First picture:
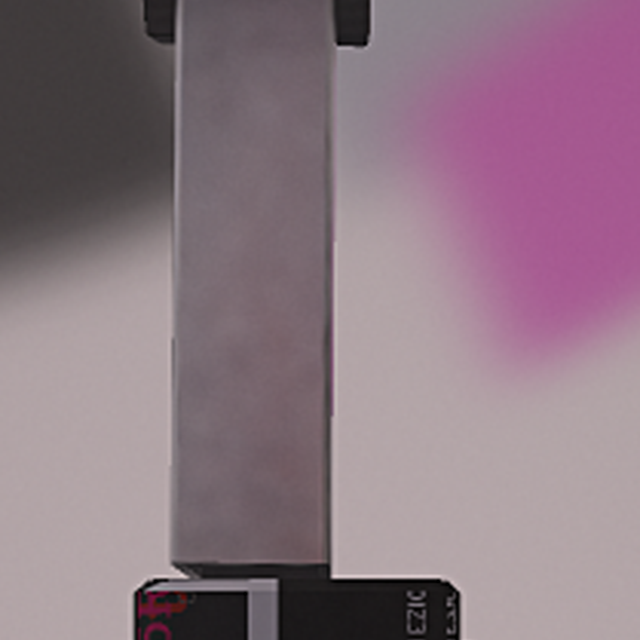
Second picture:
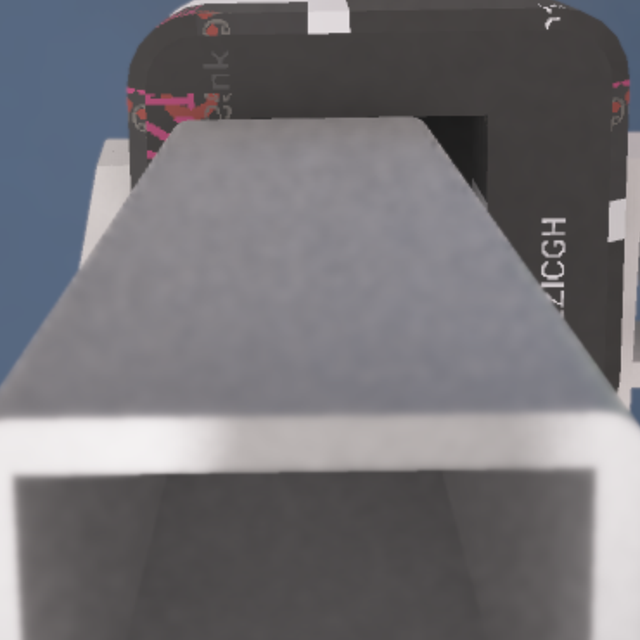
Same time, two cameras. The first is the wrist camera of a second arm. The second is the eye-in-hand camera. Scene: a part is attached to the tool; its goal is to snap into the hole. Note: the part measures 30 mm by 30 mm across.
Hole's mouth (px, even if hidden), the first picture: (287,589)
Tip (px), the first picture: (256,572)
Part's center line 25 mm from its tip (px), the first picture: (257,448)
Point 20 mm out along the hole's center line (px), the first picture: (287,488)
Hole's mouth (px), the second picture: (354,249)
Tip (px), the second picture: (301,246)
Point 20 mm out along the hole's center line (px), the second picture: (358,283)
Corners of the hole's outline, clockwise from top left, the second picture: (220,119), (488,115), (484,374), (226,377)
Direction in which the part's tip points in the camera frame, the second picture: [0.02, -0.23, 0.97]
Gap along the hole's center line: 3 mm
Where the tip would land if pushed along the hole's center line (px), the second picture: (301,241)
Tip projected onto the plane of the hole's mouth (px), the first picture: (256,589)

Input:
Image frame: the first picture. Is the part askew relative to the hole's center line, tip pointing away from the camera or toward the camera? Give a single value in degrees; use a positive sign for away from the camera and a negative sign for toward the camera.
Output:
-1

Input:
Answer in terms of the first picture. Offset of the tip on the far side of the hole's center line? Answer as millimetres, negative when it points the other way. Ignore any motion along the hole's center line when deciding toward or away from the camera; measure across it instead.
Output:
1

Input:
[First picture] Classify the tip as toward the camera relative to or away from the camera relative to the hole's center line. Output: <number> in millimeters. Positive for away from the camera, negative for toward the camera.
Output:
1

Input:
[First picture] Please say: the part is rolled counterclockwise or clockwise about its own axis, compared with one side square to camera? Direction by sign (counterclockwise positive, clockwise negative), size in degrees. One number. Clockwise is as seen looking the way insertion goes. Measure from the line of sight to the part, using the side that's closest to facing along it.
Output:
-5

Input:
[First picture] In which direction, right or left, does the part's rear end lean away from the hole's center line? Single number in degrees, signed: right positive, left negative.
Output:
1

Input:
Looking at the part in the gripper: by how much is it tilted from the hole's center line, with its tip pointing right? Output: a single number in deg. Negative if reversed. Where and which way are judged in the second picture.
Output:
0

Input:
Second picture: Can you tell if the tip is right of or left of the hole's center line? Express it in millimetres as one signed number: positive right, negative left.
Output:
-6
